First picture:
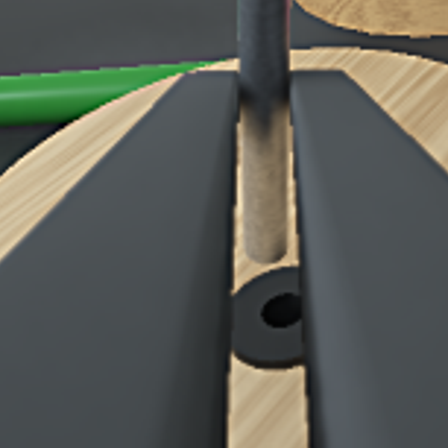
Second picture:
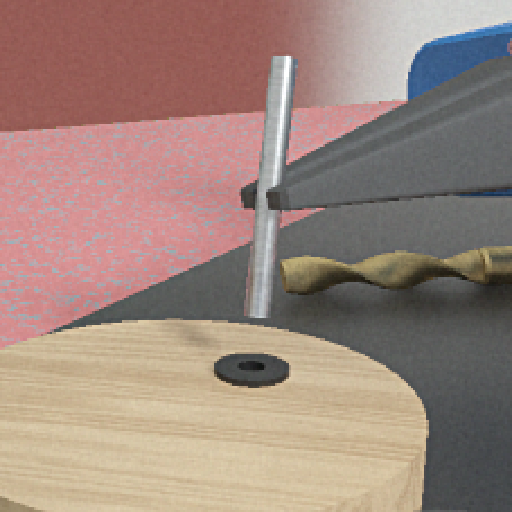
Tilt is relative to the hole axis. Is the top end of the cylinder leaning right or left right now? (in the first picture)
Right

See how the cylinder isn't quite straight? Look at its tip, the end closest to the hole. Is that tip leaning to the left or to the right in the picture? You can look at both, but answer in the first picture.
Left

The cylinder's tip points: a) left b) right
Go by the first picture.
a

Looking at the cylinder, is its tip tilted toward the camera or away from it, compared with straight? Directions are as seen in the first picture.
away

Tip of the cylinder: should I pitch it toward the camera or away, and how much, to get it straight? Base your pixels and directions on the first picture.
Toward, 14°

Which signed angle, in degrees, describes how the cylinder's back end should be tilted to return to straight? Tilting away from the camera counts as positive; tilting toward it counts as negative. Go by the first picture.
+14°

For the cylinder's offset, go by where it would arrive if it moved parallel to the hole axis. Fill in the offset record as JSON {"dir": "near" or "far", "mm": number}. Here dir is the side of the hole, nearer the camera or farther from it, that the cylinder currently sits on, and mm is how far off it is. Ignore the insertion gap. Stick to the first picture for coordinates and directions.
{"dir": "near", "mm": 0.9}

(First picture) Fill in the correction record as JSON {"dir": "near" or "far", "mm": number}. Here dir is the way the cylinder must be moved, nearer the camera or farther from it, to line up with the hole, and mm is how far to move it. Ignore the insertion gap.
{"dir": "far", "mm": 0.9}

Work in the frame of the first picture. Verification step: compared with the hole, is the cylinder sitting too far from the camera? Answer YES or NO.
NO
